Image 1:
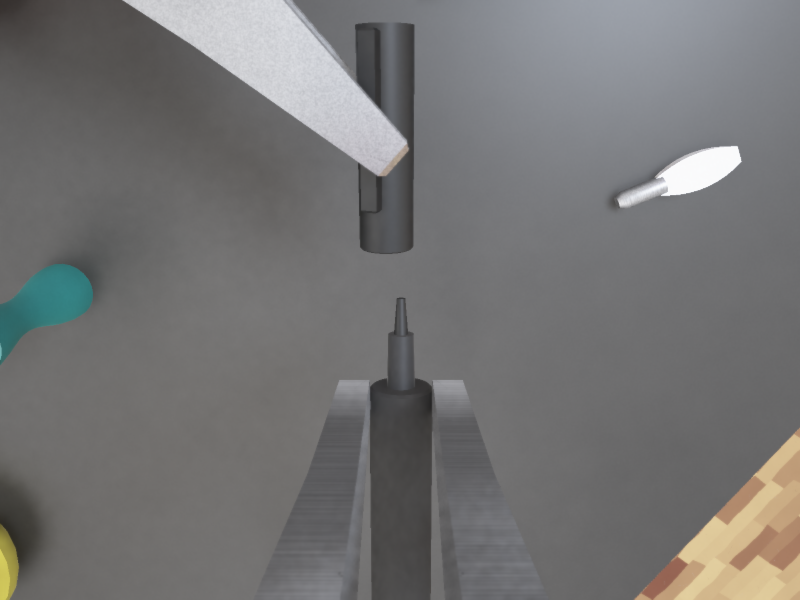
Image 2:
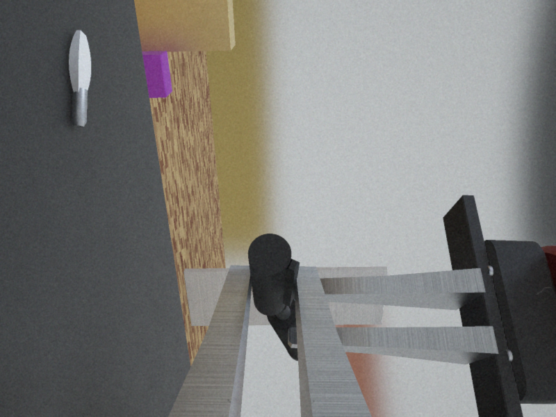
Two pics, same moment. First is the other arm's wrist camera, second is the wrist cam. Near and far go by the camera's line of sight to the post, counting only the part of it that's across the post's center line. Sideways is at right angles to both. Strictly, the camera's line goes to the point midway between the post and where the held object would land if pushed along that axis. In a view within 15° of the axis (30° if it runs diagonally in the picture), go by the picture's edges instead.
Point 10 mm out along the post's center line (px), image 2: (273, 291)
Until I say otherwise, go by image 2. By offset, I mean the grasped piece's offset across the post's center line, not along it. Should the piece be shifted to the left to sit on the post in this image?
No
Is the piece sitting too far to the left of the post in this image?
Yes
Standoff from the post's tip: 11 mm
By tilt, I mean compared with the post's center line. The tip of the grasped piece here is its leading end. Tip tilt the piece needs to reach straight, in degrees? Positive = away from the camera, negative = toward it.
-4°
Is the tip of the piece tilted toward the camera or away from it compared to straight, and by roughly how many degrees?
Away from the camera, 4°
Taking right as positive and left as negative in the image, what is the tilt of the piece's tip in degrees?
-7°
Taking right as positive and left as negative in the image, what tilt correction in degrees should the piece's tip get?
7°
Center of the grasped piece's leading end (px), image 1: (386, 247)
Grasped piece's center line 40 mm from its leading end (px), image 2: (269, 258)
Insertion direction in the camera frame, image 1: [0.00, 0.98, 0.18]
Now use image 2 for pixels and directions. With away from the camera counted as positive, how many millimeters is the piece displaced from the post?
-2 mm
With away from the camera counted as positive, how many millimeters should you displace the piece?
2 mm
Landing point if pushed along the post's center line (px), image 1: (386, 297)
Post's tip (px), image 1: (401, 298)
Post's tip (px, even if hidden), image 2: (277, 299)
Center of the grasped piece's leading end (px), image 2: (269, 299)
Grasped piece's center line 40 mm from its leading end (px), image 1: (385, 47)
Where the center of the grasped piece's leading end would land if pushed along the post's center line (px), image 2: (274, 307)
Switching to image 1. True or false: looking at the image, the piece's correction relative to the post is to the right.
True
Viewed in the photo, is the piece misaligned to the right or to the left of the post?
Left
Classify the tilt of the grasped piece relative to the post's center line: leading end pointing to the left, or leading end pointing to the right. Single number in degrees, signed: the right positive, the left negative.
0
